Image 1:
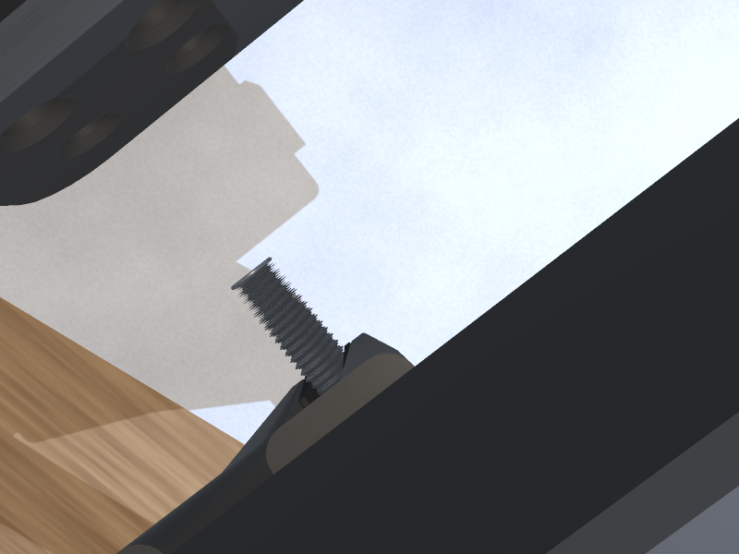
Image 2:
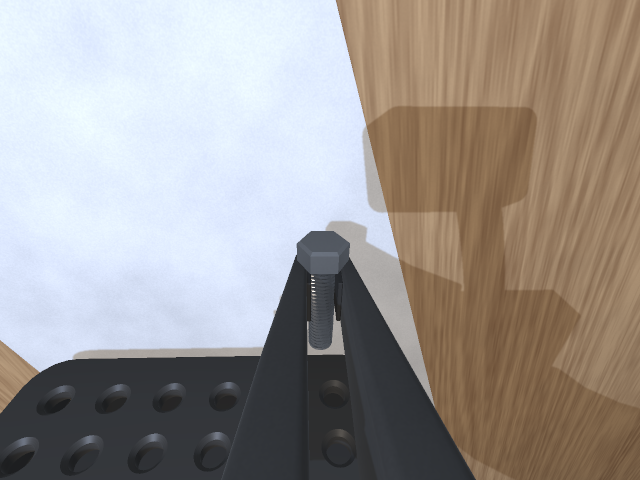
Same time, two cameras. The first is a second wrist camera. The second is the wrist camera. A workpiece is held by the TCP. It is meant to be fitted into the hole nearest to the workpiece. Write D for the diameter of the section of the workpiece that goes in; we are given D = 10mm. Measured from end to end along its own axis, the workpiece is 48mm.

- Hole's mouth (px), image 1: (90, 136)
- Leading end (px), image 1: (250, 271)
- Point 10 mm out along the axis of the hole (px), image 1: (125, 178)
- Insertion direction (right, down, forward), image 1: [-0.61, -0.78, -0.11]
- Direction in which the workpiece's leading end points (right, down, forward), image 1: [-0.61, -0.78, -0.11]
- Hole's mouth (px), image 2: (334, 393)
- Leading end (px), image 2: (320, 340)
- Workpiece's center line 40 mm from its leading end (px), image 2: (322, 260)
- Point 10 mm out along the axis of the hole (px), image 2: (335, 380)
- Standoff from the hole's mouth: 38.2 mm
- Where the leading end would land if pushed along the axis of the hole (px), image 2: (318, 397)
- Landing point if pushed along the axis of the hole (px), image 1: (119, 109)

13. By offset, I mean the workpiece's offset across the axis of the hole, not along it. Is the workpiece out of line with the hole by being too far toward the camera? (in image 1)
Yes

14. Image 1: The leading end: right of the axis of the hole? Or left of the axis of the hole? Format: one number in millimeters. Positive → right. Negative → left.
7.2

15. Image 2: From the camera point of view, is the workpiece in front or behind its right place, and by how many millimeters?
In front, 2.4 mm

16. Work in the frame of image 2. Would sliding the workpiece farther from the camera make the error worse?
No

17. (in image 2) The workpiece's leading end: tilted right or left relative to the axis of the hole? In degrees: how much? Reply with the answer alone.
0 degrees

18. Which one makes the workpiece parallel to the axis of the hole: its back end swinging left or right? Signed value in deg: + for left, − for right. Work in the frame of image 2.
0
